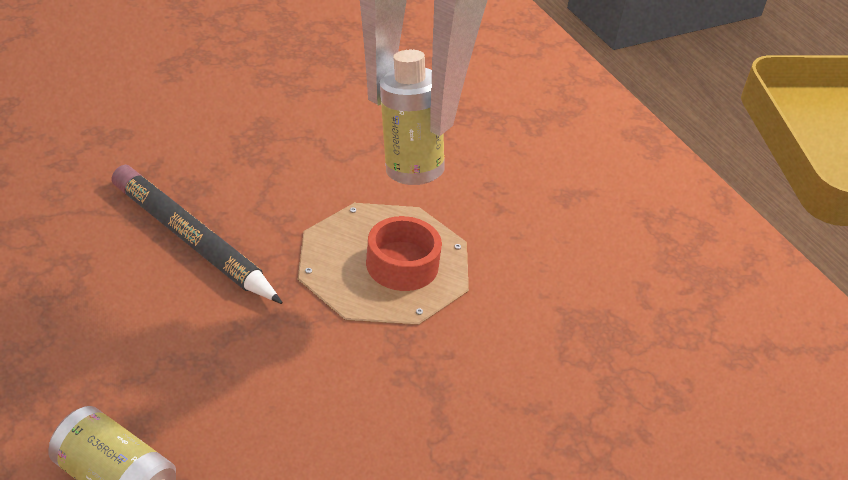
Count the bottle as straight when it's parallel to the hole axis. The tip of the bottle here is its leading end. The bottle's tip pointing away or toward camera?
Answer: toward
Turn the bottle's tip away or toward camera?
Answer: away
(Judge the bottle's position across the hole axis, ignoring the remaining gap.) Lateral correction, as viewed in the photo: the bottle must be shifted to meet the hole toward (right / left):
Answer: Left
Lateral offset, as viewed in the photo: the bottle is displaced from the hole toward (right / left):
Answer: Right
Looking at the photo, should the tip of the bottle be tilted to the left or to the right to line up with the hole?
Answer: To the left.
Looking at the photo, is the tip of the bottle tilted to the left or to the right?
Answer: To the right.
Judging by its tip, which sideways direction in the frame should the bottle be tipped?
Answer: Left
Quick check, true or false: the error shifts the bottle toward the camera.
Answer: True
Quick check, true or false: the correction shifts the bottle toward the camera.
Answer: False
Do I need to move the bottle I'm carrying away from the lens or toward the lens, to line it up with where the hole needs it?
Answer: I need to move it away from the lens.
